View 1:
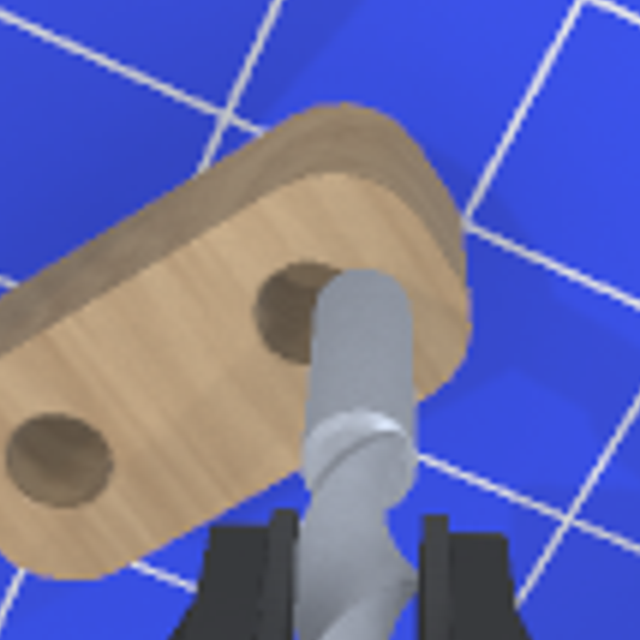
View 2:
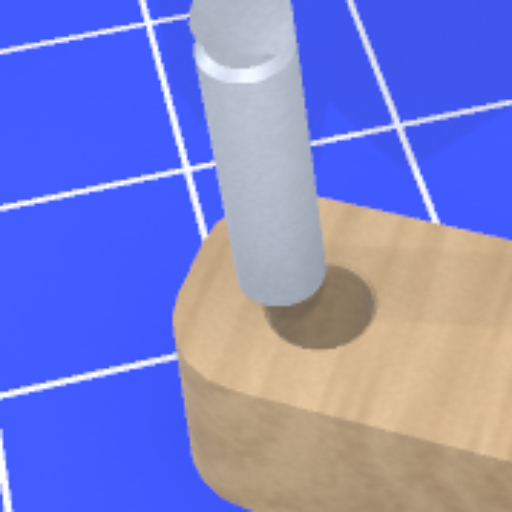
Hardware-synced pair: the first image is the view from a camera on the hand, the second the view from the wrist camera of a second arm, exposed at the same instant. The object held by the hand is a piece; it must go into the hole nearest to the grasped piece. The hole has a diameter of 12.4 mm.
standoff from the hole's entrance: 0.4 mm
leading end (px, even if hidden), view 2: x=282, y=275
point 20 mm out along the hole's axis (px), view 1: x=301, y=396
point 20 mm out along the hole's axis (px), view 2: x=315, y=192
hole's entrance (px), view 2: x=320, y=302

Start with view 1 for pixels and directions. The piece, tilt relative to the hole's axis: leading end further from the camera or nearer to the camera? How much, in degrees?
further, 3 deg
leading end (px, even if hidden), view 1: x=363, y=310
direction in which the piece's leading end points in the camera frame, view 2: [0.07, 0.70, 0.71]

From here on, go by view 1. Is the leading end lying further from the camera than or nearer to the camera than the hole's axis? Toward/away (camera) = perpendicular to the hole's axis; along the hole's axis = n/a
nearer

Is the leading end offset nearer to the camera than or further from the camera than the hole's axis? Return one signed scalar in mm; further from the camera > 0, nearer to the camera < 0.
-1.5
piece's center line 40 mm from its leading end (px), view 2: x=245, y=44
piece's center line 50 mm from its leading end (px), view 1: x=357, y=514

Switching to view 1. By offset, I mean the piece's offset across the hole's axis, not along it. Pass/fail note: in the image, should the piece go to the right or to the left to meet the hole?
To the left

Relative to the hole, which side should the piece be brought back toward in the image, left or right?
Left
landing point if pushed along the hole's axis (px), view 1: x=363, y=309
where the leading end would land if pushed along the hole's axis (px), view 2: x=282, y=277
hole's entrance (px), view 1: x=310, y=317

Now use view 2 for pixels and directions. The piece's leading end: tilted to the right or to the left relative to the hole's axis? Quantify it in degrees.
right, 3 deg

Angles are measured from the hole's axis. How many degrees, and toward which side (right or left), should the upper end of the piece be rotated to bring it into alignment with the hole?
3° to the right
